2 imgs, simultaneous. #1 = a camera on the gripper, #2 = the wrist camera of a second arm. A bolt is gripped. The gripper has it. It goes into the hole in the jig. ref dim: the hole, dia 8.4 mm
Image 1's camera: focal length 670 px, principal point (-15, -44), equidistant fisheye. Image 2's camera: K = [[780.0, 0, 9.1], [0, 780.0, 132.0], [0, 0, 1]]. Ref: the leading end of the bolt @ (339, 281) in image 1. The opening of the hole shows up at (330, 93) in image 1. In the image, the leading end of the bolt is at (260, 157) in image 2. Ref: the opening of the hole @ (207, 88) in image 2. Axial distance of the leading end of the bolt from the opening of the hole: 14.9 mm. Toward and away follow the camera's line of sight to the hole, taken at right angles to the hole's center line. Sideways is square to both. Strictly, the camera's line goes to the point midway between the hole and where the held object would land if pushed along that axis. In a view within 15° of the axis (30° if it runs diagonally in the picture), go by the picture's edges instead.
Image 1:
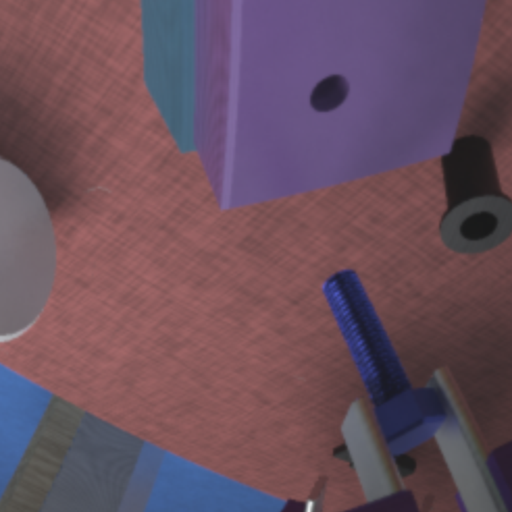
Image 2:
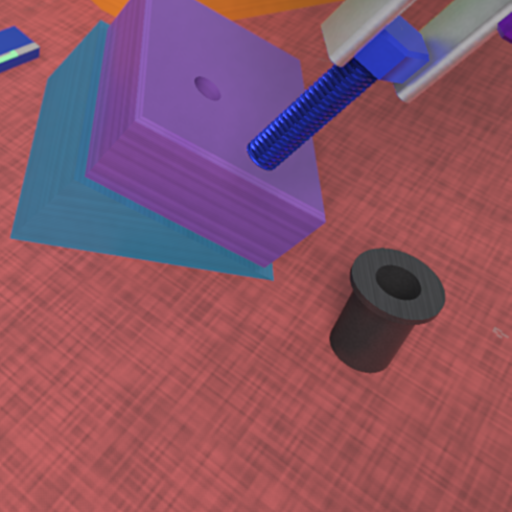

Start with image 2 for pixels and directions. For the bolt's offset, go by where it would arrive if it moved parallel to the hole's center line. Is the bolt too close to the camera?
Yes.
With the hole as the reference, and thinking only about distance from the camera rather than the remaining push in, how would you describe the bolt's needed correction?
Further from the camera
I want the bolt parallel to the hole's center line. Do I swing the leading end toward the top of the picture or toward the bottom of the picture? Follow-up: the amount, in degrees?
0 deg
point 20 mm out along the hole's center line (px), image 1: (378, 160)
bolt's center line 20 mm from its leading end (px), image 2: (326, 97)
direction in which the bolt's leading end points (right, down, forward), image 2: [-0.45, 0.61, 0.66]
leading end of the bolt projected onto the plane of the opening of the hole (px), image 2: (217, 195)
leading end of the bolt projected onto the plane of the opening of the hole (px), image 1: (314, 231)
